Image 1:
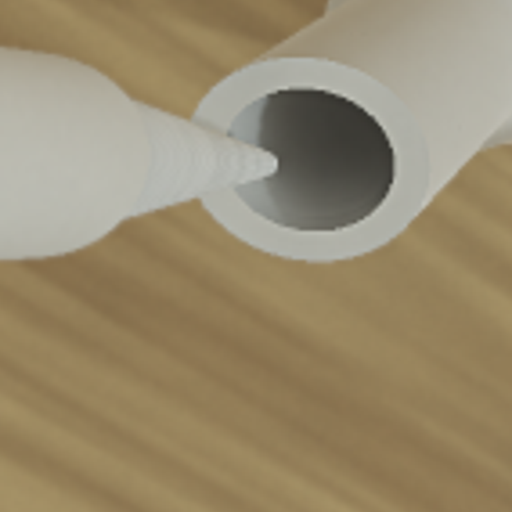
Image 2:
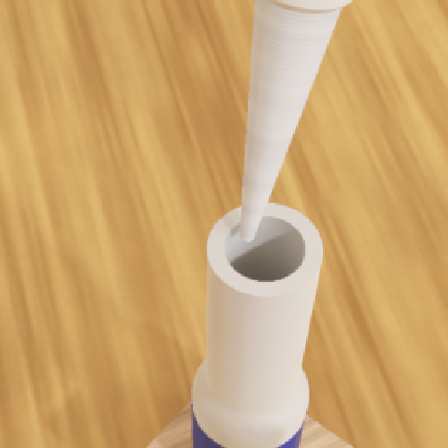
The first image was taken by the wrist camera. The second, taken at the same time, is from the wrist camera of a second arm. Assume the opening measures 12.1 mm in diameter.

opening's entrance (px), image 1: (309, 160)
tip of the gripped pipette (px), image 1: (262, 163)
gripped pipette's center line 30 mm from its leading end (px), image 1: (82, 157)
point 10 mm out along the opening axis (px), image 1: (267, 195)
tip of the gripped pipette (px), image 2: (246, 237)
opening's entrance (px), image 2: (264, 248)
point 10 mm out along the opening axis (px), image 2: (269, 203)
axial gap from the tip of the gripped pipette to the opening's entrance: 0.5 mm
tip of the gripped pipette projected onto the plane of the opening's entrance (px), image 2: (246, 239)
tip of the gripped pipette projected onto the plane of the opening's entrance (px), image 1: (264, 162)
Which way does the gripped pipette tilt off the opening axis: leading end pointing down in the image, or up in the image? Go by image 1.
down
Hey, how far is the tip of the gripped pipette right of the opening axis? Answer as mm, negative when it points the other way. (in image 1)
-3.2
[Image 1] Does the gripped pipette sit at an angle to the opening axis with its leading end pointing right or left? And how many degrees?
right, 0.2°
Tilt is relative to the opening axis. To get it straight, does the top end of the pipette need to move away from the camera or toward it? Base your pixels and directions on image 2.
Toward
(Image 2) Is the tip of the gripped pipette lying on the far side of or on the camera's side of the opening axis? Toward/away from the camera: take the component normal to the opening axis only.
far side
